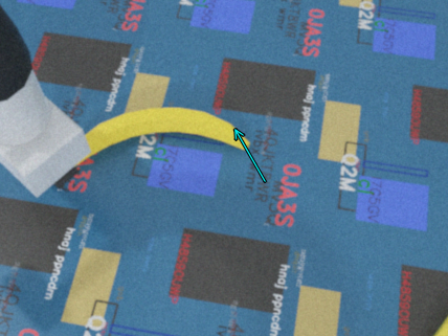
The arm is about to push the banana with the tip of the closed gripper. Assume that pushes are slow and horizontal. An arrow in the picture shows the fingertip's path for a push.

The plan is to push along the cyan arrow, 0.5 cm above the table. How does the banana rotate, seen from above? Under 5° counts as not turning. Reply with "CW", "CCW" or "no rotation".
CCW
